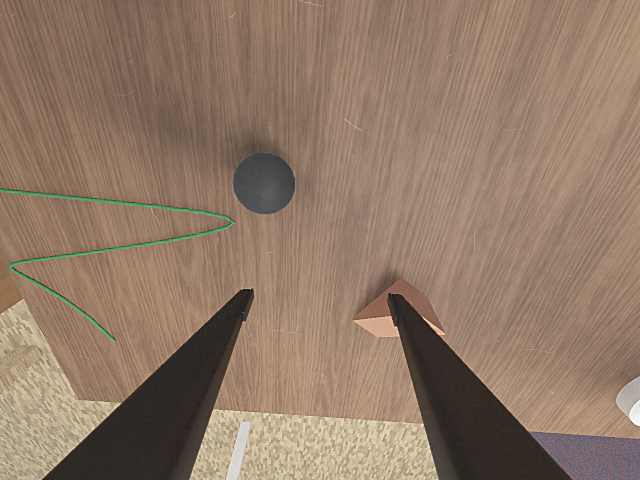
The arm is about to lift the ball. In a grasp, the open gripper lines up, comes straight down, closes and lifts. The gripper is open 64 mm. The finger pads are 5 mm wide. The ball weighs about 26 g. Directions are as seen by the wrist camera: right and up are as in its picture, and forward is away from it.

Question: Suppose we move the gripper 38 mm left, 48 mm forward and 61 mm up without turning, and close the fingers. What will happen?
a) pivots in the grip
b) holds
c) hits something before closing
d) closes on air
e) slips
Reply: e

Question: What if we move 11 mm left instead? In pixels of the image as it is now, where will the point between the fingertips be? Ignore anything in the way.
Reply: (297, 294)

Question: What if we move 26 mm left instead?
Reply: (267, 294)

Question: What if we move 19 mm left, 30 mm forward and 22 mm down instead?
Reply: (288, 322)

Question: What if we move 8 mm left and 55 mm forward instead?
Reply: (309, 278)
